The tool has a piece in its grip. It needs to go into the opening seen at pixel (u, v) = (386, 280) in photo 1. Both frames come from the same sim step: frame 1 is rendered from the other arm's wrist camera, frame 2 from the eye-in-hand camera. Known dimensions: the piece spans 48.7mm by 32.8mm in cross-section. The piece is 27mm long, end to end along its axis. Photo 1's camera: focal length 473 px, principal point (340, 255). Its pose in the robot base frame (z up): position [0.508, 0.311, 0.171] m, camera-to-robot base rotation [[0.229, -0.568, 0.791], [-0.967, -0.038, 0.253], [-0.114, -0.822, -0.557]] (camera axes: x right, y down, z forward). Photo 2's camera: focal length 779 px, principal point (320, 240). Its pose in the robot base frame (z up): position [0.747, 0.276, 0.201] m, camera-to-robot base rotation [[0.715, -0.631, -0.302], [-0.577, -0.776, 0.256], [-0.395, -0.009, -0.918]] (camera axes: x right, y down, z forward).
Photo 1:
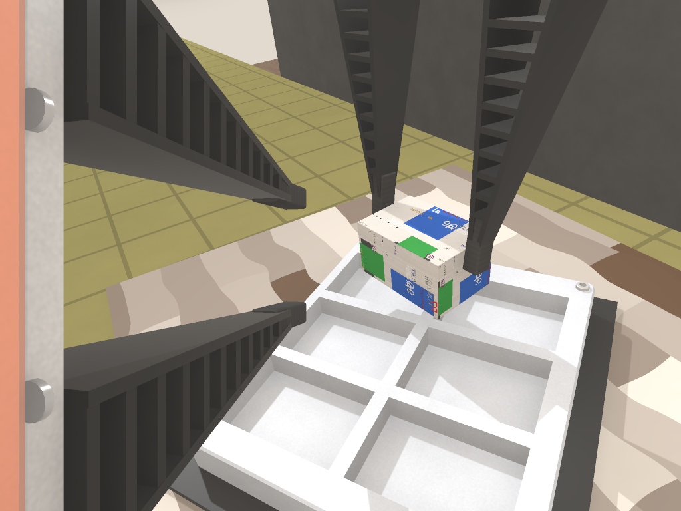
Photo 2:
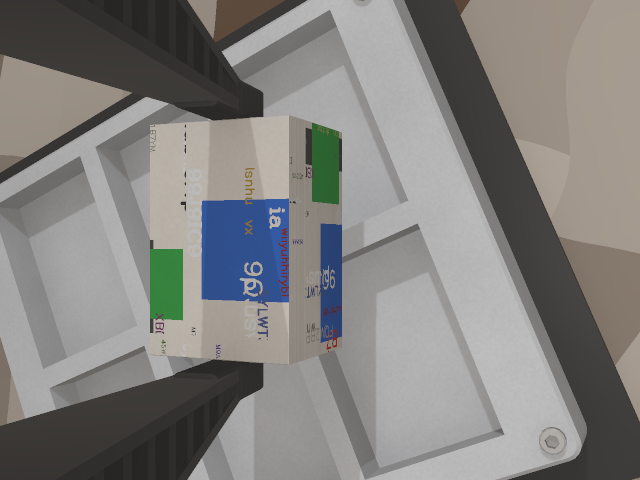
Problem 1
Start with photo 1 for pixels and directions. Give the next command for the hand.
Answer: Roll the piece 23.0° counterclockwise, as seen from its tail end. Move the piece 18.2 mm left and 19.6 mm away from the camera. Then push it straight in.
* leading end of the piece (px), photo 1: (423, 276)
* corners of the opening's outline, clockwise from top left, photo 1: (357, 252), (446, 271), (420, 315), (325, 289)
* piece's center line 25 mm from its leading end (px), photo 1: (422, 231)
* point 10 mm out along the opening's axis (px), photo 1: (384, 265)
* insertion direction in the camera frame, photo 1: [0.11, 0.82, 0.56]
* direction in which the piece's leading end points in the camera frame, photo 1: [0.12, 0.81, 0.57]
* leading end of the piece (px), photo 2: (277, 239)
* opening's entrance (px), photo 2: (305, 135)
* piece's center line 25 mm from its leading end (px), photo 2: (222, 239)
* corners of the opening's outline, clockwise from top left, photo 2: (213, 77), (329, 9), (408, 200), (281, 258)
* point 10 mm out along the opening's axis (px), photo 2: (288, 130)
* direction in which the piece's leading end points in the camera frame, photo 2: [0.40, 0.00, 0.91]
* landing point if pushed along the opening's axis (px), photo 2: (306, 240)
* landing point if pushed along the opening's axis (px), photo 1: (423, 303)
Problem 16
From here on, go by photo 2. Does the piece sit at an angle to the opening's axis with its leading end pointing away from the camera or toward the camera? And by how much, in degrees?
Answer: toward, 0.5°
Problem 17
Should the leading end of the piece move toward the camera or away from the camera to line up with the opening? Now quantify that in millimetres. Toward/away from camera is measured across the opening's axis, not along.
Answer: away, 5.1 mm
